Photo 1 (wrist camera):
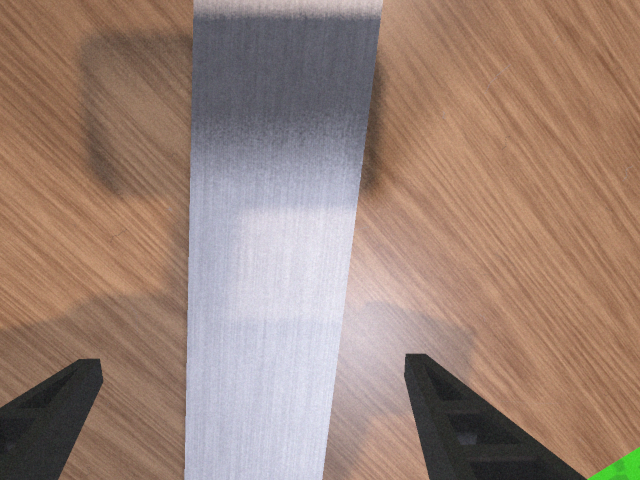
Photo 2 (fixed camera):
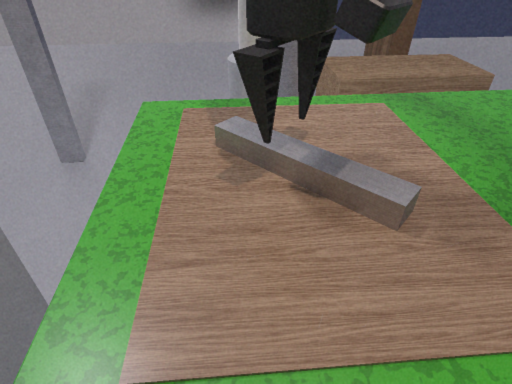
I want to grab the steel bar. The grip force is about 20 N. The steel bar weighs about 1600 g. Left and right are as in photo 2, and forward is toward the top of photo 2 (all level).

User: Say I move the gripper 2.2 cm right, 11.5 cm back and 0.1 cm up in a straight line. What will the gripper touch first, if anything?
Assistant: Nothing
